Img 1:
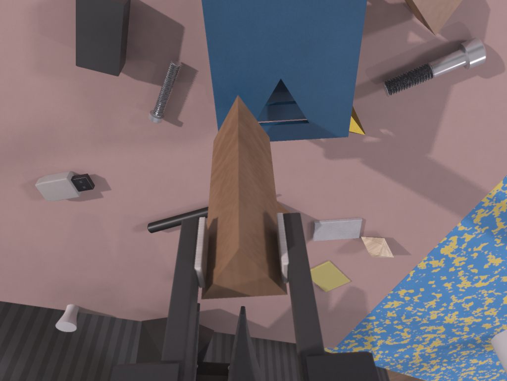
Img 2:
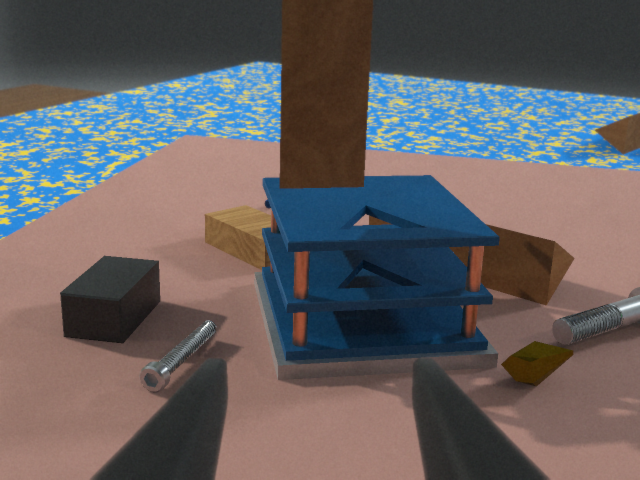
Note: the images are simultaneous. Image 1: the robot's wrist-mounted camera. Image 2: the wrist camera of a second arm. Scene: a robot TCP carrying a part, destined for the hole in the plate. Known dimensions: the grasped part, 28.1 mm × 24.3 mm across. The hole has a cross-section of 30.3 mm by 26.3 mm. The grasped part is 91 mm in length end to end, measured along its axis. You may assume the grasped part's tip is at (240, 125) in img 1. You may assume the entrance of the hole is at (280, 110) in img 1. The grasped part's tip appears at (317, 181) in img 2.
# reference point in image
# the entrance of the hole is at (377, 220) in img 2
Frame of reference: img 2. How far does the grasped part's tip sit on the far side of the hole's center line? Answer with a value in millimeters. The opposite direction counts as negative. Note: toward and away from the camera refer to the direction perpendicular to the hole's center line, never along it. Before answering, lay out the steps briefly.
Img 2: tip at (317, 181), hole at (377, 220)
Img 1: tip at (240, 125), hole at (280, 110)
Let g be the gap along the axis, d the offset away from img 2's camera, and s the offset to the right in img 2
s ≈ -20.7 mm
In img 2 it looks 12.1 mm out along the axis: 0.95 g + 0.31 d + 0.01 s = 12.1
In img 1 it looks 3.4 mm out along the axis: 0.51 g - 0.81 d + 0.31 s = 3.4
Solving: g = 14.0 mm, d = -3.3 mm
Final answer: -3.3

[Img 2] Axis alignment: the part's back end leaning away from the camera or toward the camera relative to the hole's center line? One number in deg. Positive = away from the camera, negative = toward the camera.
0

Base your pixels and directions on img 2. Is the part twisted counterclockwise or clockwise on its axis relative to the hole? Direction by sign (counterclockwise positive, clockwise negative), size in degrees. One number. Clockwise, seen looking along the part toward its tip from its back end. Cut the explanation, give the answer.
0

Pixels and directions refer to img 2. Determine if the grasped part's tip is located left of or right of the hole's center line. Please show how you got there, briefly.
Tip at (317, 181), hole at (377, 220)
Gap along the axis ≈ 14.0 mm
Pushed straight in, it lands at (316, 220)
Its miss has a component of 60.3 px left
Scale that way ≈ 2.91 px/mm
Offset = 60.3 / 2.91 = 20.7 mm
Final answer: left
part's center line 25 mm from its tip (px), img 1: (240, 155)
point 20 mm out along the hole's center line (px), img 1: (284, 131)
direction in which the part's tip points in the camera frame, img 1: [-0.03, -0.66, 0.75]
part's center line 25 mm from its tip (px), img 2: (320, 107)
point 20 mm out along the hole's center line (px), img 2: (380, 164)
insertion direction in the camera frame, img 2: [-0.03, 0.94, 0.34]
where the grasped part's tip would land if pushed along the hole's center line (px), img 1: (240, 110)
